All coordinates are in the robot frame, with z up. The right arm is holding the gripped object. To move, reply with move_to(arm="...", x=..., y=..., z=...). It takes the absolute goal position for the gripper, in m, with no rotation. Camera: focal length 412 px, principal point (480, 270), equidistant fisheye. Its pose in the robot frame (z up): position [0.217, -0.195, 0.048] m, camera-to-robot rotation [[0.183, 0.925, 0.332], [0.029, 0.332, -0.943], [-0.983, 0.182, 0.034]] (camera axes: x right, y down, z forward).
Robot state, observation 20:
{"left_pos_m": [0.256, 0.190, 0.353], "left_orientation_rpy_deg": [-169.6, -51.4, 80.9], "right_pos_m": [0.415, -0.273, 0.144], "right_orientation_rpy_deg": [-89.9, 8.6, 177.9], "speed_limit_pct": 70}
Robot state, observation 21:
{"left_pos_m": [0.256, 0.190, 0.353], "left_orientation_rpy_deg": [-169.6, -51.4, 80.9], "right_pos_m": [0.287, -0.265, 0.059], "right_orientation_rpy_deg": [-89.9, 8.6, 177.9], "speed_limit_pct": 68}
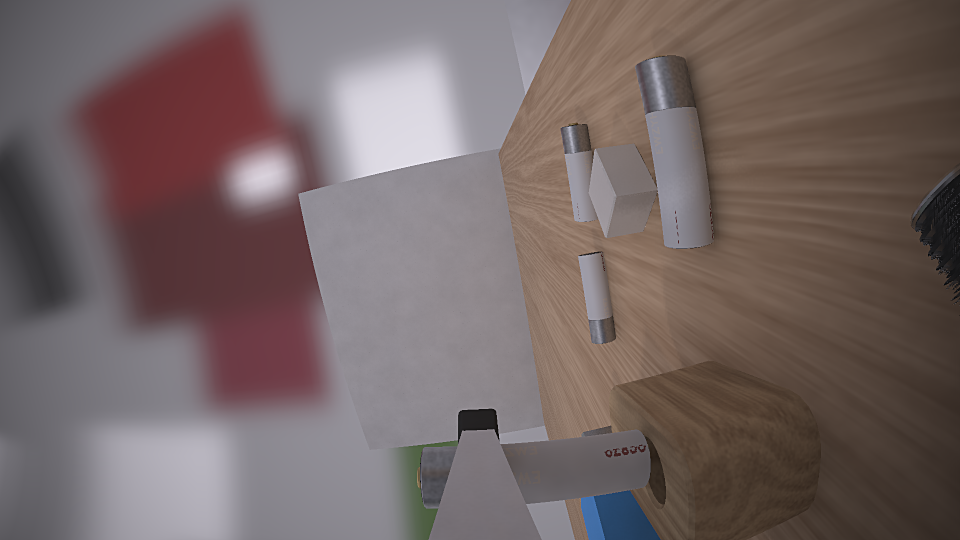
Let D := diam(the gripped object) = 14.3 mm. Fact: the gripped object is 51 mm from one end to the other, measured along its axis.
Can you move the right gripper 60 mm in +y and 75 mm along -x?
move_to(arm="right", x=0.212, y=-0.205, z=0.059)
